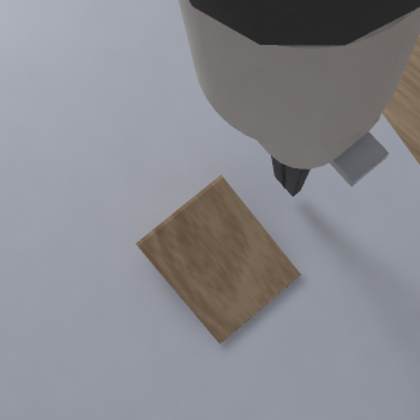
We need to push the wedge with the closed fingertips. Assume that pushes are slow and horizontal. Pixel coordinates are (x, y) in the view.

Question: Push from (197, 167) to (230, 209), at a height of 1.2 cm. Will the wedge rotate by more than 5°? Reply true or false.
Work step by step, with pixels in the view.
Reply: In the view, it goes mostly down.
The center of mass is at (210, 249).
The push's line passes right of the center of mass.
Pushing down, right of the center of mass, turns it clockwise.
Answer: true
